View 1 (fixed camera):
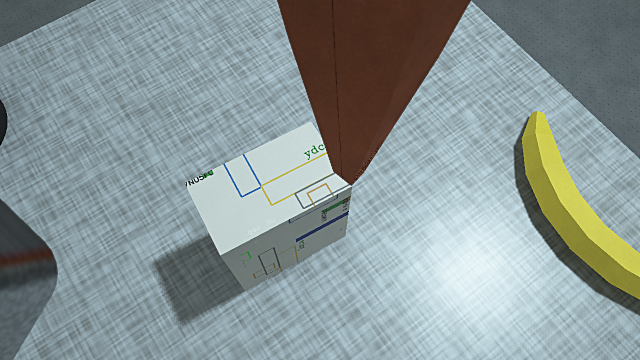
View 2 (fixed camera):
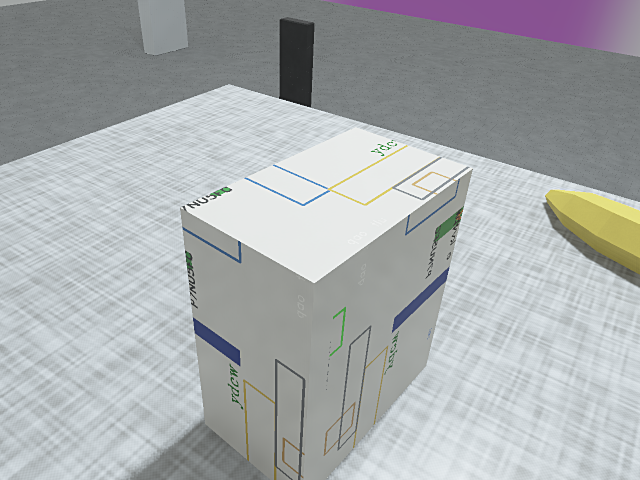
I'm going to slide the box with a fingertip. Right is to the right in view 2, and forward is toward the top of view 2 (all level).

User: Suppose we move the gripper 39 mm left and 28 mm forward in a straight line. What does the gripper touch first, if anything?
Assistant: Nothing
